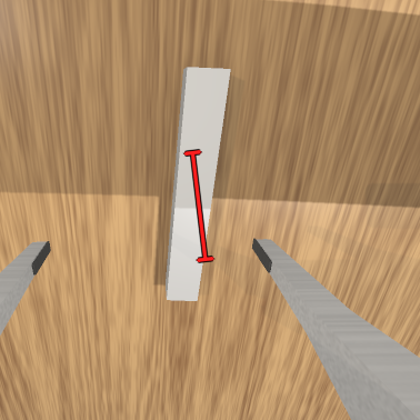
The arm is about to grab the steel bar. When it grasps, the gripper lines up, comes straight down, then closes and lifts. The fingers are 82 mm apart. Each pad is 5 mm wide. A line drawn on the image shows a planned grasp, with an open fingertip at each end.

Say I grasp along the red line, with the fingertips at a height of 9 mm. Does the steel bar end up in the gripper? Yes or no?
No
